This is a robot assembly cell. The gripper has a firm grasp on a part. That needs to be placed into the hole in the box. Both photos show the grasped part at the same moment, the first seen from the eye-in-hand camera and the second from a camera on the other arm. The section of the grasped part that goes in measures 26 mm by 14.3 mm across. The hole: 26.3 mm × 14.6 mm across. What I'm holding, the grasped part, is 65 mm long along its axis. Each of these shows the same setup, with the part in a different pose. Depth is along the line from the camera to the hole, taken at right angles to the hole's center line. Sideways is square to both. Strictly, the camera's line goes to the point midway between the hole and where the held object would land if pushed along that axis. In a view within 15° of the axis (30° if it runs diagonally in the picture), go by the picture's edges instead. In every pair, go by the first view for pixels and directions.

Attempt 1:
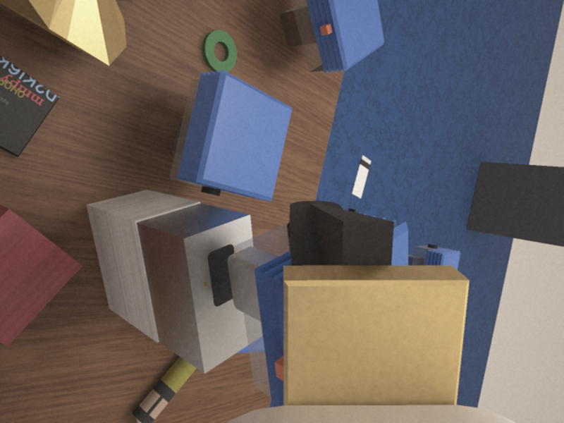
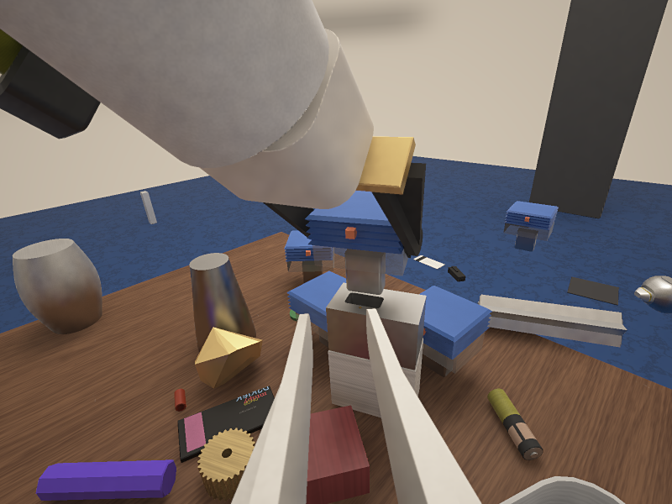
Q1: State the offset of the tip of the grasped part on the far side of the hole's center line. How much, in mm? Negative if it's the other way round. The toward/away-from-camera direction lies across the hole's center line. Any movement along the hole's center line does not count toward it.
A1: 3.2

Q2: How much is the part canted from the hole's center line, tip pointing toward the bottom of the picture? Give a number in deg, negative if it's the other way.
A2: -2

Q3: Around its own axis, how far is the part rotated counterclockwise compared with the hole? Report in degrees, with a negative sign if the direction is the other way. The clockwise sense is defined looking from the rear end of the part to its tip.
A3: 2

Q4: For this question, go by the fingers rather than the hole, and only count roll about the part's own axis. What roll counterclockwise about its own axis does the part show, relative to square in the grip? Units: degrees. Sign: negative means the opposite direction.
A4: 8

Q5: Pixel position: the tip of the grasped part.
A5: [242, 277]

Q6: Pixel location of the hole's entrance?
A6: [223, 275]

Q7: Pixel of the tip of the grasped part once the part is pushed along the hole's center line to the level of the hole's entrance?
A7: [230, 272]

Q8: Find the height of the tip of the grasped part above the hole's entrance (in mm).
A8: 8.2

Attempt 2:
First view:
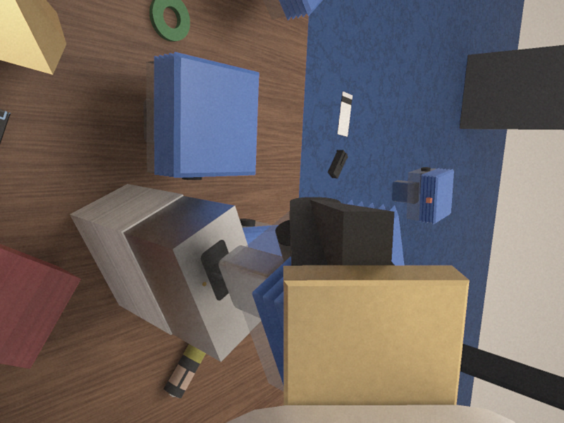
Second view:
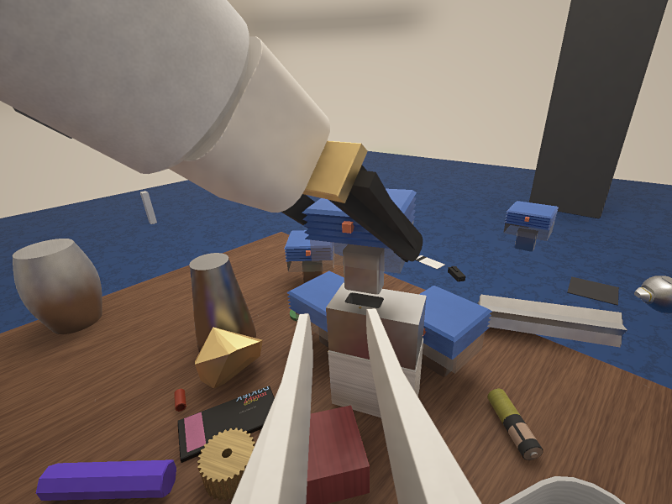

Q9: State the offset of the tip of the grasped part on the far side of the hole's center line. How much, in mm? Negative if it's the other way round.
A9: 0.0

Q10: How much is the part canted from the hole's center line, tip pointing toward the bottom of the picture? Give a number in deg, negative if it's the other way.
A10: 0

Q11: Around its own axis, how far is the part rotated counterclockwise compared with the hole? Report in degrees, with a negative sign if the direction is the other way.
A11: 0

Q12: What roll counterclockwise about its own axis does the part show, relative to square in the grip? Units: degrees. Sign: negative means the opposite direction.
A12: 20

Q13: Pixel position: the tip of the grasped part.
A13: [237, 276]

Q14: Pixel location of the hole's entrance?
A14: [220, 270]

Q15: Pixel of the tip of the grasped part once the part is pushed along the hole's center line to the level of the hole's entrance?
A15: [220, 270]

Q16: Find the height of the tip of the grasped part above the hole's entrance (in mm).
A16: 10.9

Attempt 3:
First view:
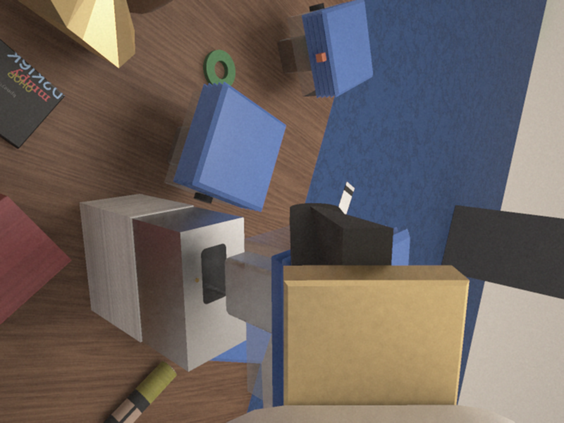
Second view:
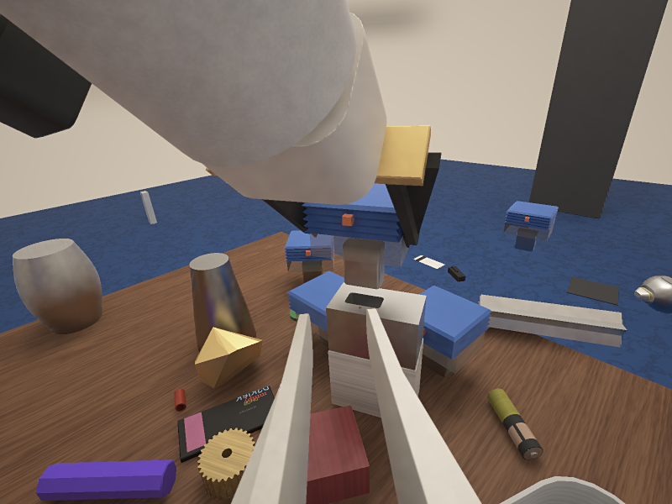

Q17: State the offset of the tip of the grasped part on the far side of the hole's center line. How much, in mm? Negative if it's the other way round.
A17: 0.0

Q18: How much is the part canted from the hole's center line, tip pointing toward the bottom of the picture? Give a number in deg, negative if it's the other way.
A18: 0

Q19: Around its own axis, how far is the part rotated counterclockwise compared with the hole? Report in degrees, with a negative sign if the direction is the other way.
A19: 0

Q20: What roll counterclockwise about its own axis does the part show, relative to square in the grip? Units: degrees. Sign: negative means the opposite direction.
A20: 0

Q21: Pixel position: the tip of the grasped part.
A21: [237, 282]

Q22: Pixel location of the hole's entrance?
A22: [214, 273]

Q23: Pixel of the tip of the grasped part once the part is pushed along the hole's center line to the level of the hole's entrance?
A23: [214, 273]

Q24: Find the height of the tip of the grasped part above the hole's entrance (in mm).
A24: 15.1

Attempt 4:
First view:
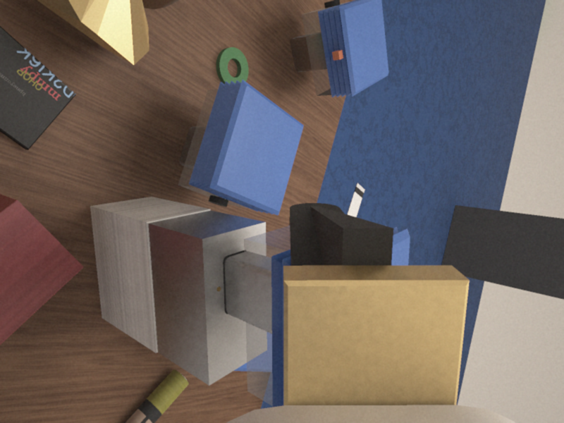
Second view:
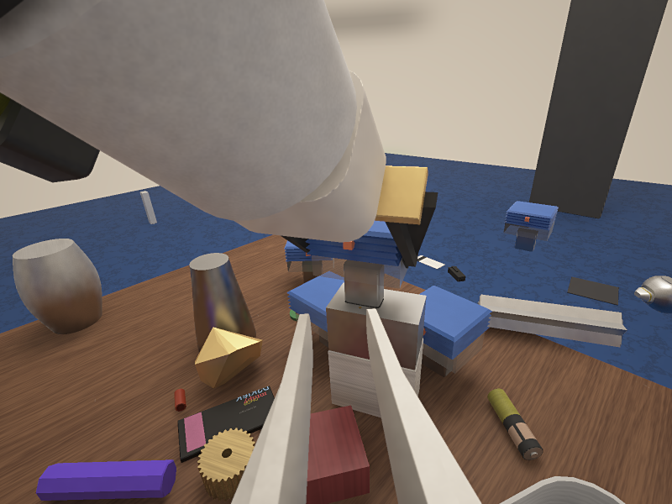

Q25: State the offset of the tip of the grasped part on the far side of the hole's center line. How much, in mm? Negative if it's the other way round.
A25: 0.0

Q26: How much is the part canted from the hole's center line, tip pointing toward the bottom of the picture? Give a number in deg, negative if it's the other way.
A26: 0

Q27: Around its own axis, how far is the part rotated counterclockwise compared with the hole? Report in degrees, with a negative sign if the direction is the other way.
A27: 0

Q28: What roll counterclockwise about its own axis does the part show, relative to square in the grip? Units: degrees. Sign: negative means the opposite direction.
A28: 0

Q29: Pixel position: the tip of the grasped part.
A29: [237, 282]

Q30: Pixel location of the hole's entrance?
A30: [236, 281]

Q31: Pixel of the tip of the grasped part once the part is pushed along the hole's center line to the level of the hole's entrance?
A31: [236, 281]

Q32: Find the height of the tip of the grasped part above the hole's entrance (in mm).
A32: 0.5

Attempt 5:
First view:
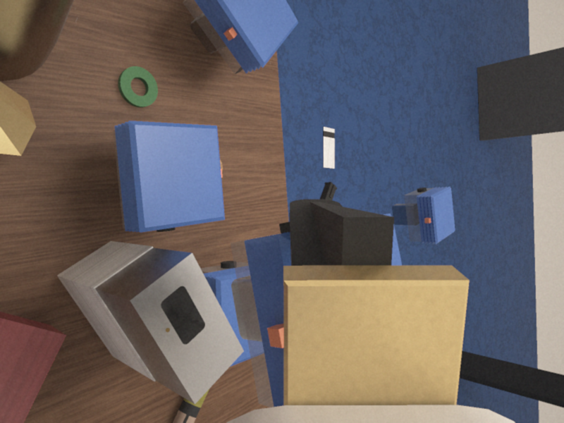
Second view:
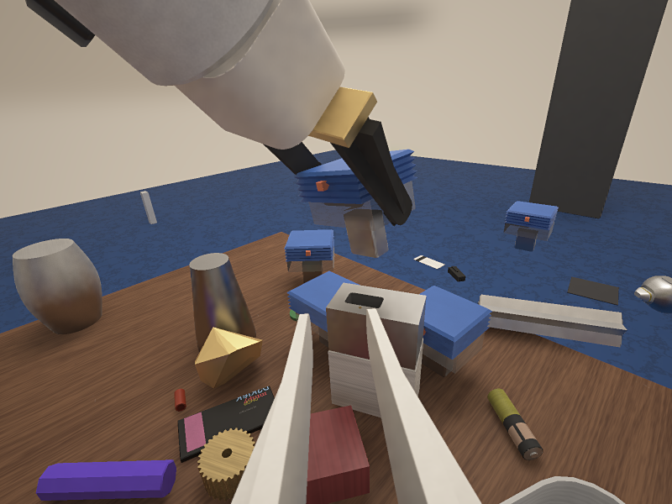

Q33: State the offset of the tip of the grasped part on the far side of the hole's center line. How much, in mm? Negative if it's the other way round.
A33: 8.8

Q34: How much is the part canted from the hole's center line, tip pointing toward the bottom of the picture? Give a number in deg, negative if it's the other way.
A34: 6

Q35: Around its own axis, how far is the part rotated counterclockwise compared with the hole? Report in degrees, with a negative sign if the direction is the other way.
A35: -25

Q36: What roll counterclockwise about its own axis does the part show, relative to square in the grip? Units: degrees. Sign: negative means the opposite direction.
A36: -2

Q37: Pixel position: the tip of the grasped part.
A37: [247, 306]

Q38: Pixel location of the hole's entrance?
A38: [184, 315]

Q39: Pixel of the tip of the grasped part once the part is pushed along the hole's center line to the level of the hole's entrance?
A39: [206, 295]

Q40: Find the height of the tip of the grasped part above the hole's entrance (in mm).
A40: 31.8

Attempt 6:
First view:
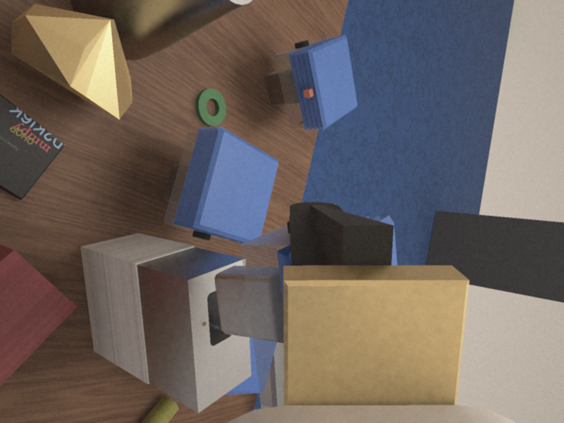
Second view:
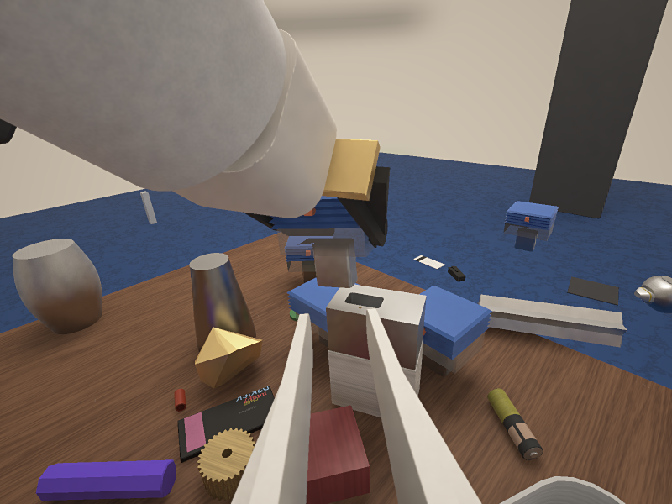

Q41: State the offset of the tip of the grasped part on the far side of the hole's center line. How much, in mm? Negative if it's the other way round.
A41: -17.3

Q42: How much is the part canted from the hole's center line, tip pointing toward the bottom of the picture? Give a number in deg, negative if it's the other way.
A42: 9

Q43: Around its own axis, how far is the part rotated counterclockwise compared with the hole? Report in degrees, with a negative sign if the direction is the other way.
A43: 0

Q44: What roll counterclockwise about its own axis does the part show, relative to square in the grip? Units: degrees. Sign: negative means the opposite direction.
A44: -1

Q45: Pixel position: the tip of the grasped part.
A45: [228, 298]

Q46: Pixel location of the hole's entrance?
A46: [220, 315]

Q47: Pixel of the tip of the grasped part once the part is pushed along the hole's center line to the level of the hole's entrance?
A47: [201, 290]

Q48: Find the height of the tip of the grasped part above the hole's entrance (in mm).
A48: 17.0
